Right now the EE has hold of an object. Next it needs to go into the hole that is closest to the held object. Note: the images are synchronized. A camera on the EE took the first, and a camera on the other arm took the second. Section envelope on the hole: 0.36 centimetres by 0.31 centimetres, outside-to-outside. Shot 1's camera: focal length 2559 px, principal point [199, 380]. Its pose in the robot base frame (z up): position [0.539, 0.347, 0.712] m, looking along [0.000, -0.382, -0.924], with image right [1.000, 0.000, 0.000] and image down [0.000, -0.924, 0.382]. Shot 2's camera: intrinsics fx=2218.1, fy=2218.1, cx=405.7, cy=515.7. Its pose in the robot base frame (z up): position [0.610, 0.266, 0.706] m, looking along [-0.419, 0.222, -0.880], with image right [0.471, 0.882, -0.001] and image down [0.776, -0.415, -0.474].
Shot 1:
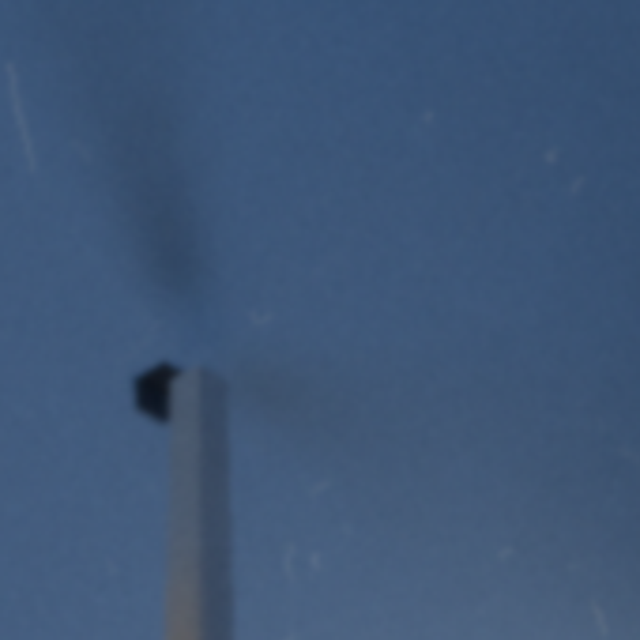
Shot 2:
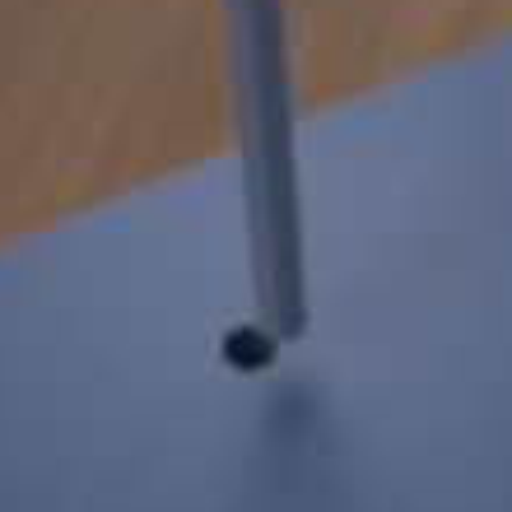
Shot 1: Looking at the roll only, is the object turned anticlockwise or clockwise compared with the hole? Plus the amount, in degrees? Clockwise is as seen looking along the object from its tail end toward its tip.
0°
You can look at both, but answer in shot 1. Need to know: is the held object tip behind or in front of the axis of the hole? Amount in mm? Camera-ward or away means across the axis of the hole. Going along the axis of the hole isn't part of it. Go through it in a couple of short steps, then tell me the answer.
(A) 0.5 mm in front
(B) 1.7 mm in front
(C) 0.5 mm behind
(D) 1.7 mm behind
Shot 1: tip at [199, 392], hole at [165, 393]
Shot 2: tip at [283, 324], hole at [249, 347]
Let g be the gap along the axis, d the offset away from shot 1's camera, and s the offset to the right in shot 1
s ≈ 1.8 mm
In shot 1 it looks -0.1 mm out along the axis: 0.39 g + 0.92 d - 0.02 s = -0.1
In shot 2 it looks 1.2 mm out along the axis: 0.54 g - 0.28 d - 0.79 s = 1.2
Solving: g = 4.0 mm, d = -1.7 mm
Answer: B
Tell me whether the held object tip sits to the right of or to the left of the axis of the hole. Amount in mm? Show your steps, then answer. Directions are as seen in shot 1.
Tip at [199, 392], hole at [165, 393]
Gap along the axis ≈ 4.0 mm
Pushed straight in, it lands at [199, 364]
Its miss has a component of 33.9 px to the right
Scale that way ≈ 18.66 px/mm
Offset = 33.9 / 18.66 = 1.8 mm
Answer: right, 1.8 mm
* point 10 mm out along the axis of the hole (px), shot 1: [162, 470]
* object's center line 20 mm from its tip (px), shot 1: [199, 565]
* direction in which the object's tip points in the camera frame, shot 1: [0.00, -0.38, 0.92]
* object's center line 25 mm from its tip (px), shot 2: [259, 61]
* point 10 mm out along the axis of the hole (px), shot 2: [239, 257]
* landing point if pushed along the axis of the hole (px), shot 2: [286, 358]
